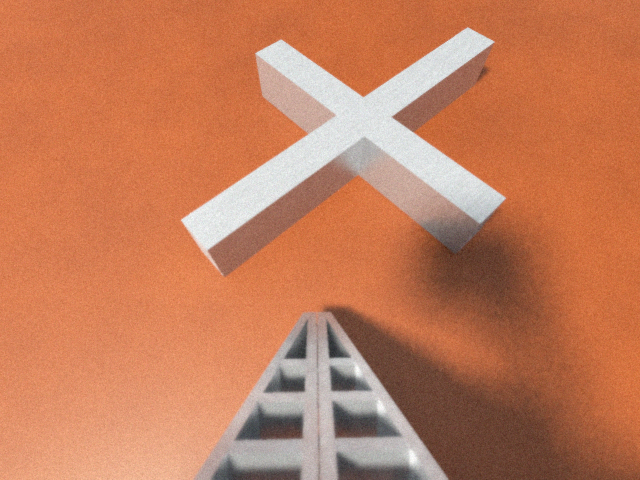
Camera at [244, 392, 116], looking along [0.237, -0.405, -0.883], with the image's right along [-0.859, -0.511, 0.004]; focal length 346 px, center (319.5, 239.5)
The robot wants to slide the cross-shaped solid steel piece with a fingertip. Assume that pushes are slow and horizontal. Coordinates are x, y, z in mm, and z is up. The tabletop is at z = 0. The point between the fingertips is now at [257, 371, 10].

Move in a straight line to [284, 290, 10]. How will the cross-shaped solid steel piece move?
It slides along with almost no turn.

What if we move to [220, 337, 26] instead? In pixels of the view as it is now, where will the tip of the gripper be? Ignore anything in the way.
[495, 281]
